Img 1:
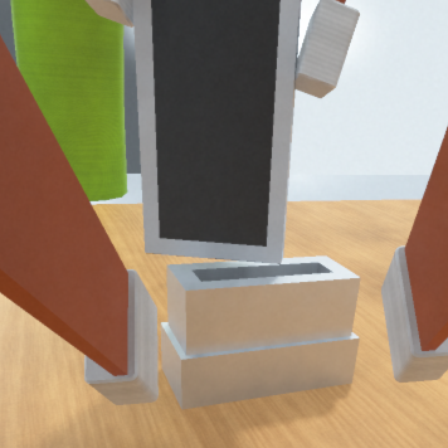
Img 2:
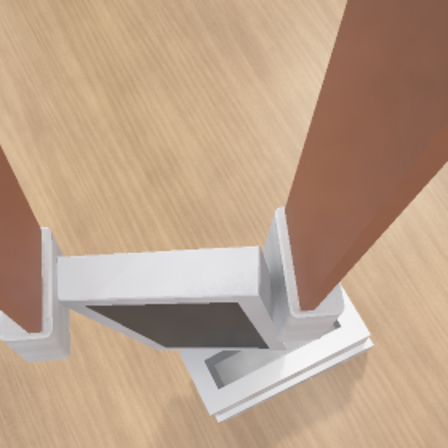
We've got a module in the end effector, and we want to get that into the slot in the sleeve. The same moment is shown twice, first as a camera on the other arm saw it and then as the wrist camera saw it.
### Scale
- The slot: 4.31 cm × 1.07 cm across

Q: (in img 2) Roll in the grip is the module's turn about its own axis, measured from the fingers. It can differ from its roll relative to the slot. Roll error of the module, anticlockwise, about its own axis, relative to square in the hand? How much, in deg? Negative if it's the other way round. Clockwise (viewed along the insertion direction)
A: -7.1
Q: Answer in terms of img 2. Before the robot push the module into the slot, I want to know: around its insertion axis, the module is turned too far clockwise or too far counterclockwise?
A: Too far clockwise
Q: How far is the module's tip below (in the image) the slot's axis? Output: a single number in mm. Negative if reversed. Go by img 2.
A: -2.9
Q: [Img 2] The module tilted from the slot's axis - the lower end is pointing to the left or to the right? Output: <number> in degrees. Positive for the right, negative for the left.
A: +0.8
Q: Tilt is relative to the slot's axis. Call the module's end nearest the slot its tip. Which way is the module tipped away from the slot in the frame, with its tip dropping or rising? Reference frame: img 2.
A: dropping
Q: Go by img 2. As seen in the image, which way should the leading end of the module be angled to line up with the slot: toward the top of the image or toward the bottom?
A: top
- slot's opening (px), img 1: [264, 271]
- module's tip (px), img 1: [215, 255]
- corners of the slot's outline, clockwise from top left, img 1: [191, 269], [318, 262], [333, 272], [201, 281]
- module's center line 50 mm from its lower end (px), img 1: [217, 69]
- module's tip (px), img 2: [220, 336]
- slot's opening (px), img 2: [270, 344]
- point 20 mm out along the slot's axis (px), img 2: [264, 335]
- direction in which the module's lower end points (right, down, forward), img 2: [0.30, 0.17, 0.94]
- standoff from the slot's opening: 2.9 mm
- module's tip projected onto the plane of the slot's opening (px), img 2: [221, 337]
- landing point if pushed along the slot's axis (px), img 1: [215, 264]
